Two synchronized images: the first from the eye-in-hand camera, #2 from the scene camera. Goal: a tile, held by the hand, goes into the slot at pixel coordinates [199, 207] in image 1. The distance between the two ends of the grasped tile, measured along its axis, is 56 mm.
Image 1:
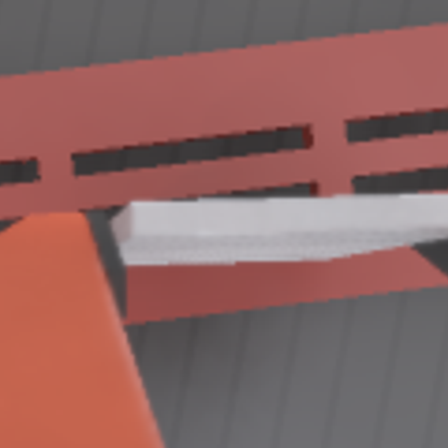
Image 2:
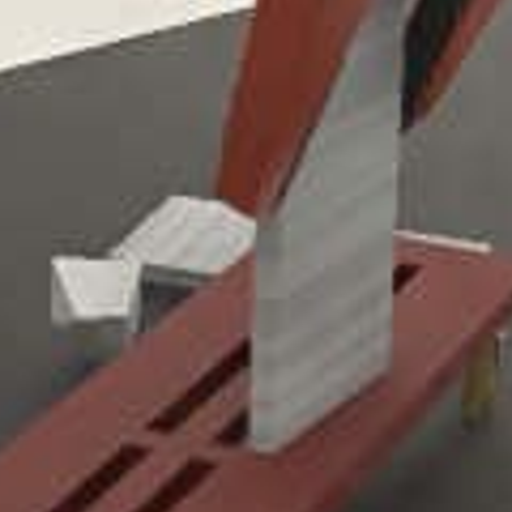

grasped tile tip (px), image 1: (203, 252)
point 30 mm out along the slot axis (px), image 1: (248, 193)
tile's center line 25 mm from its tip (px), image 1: (243, 239)
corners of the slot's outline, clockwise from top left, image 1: (77, 210), (318, 180), (320, 205), (80, 234)
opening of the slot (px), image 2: (272, 397)
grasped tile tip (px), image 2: (321, 406)
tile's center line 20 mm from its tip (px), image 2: (327, 254)
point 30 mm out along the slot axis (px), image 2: (290, 171)
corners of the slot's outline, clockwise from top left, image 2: (207, 442), (306, 350), (332, 355), (235, 448)
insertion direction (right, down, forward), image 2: [-0.07, 0.92, 0.39]
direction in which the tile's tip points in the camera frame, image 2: [-0.03, 0.93, 0.37]
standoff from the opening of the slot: 0.3 mm
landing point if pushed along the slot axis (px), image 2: (321, 408)
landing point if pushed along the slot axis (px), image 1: (203, 252)
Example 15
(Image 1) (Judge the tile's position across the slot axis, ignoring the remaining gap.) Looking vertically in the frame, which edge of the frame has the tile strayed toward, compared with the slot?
The bottom edge
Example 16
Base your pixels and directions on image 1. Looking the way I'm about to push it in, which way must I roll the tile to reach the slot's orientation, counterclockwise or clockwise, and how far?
Counterclockwise, 5°.
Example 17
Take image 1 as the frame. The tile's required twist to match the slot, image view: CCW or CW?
CCW
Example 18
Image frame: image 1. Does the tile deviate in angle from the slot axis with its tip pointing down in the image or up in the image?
down
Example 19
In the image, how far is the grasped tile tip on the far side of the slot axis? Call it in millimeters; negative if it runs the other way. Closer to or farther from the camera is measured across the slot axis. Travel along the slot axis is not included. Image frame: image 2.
-2.3
